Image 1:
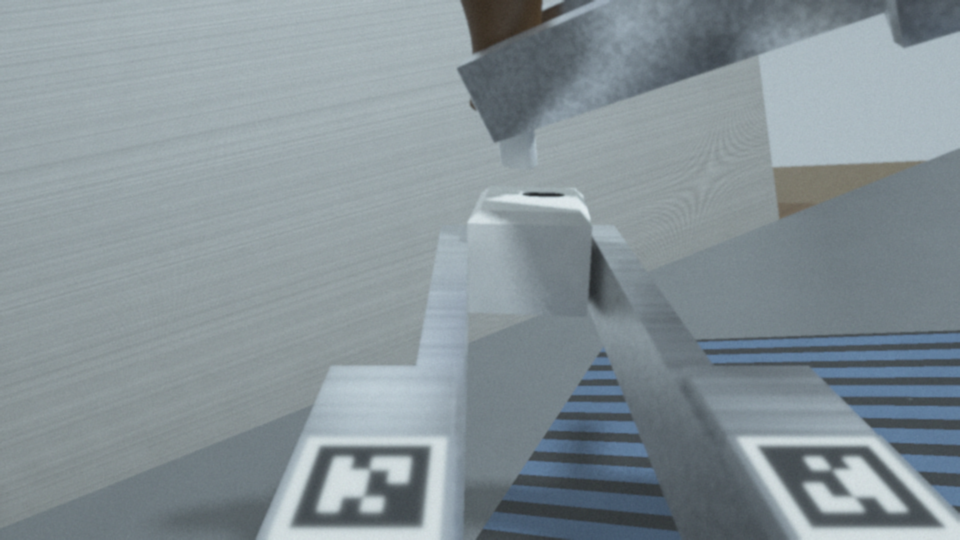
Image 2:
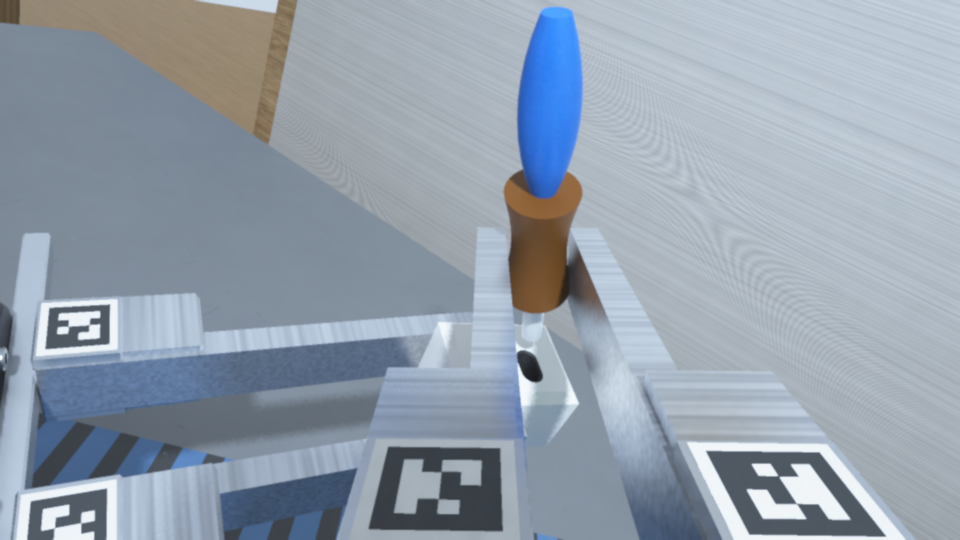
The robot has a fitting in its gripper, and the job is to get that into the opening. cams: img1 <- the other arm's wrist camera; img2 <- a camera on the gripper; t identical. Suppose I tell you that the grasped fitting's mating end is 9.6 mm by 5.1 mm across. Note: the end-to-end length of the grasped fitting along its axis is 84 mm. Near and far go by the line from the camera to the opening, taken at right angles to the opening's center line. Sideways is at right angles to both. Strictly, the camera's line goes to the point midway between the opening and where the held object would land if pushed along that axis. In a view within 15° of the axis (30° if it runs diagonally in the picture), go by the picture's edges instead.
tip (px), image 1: [518, 163]
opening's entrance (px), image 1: [543, 194]
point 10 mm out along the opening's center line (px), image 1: [544, 154]
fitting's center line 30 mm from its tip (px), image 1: [506, 42]
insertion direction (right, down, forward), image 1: [0.00, 0.96, 0.30]
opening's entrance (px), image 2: [529, 365]
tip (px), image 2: [532, 329]
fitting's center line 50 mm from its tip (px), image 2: [544, 169]
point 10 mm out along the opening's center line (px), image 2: [544, 342]
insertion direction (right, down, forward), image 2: [-0.34, 0.71, 0.62]
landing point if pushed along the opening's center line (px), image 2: [521, 347]
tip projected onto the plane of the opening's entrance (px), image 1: [518, 194]

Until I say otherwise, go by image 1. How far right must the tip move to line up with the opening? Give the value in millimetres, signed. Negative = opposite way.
6.2

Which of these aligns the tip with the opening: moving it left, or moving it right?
right

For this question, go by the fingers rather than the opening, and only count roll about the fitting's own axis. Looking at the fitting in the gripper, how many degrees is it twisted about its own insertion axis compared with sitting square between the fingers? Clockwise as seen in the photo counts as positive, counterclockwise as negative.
10°

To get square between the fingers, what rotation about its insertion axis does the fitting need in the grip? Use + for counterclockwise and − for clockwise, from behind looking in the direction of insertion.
10°

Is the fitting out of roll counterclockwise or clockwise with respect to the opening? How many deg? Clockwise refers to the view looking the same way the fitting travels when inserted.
clockwise, 27°

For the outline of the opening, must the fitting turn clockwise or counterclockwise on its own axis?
counterclockwise

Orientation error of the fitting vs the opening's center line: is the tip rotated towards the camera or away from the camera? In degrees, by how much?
away, 19°

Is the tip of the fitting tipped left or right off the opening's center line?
right
